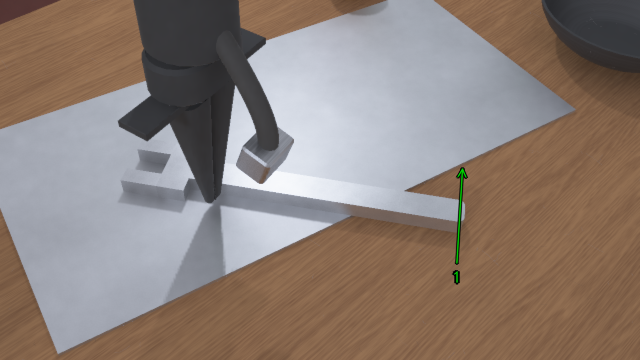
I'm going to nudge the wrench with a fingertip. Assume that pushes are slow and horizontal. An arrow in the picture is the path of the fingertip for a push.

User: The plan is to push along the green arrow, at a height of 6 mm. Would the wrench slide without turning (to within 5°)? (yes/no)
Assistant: no
